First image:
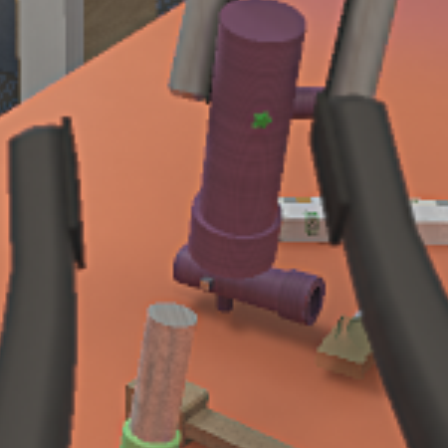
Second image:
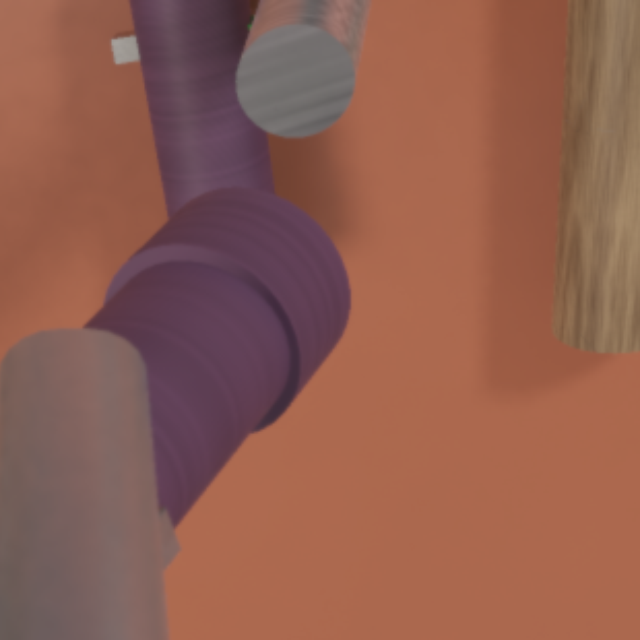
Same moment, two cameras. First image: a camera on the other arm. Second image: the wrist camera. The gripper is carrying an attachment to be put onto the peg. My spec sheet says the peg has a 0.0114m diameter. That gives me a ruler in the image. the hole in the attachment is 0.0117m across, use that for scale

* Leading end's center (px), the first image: (231, 249)
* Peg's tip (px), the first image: (172, 314)
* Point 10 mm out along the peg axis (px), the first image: (179, 275)
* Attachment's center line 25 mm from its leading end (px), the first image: (244, 158)
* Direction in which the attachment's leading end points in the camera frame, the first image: [-0.02, 0.83, 0.56]
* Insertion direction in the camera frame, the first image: [-0.12, 0.94, 0.31]
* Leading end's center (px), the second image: (252, 283)
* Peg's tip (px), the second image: (294, 82)
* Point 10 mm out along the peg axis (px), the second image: (282, 130)
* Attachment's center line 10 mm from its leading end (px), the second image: (205, 337)
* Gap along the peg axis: 19.3 mm
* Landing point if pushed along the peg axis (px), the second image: (278, 181)
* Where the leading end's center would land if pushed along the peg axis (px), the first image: (217, 327)
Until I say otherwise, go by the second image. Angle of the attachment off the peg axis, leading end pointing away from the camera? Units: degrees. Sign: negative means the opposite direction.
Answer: -2
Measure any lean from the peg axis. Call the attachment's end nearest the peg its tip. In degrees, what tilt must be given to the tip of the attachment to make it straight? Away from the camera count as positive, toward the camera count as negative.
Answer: +2°
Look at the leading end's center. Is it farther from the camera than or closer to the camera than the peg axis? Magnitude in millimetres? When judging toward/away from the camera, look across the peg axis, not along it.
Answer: 10.5 mm farther
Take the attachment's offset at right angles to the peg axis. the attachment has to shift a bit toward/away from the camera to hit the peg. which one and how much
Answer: toward, 10.5 mm
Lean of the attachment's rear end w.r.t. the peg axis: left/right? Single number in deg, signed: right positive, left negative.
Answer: -17
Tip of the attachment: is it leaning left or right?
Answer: Right.
